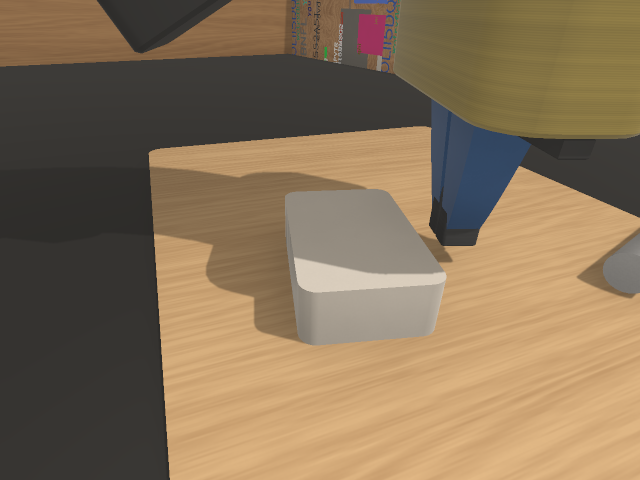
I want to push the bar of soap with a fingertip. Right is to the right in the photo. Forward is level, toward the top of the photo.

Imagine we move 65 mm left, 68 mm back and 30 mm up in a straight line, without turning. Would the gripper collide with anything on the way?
Yes
